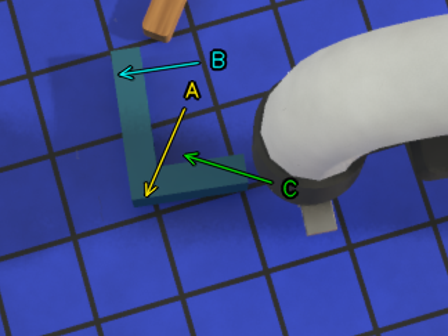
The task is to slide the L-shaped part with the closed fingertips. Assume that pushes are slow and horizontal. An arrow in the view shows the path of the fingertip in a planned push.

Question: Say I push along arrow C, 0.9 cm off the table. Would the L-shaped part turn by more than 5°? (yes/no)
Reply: no
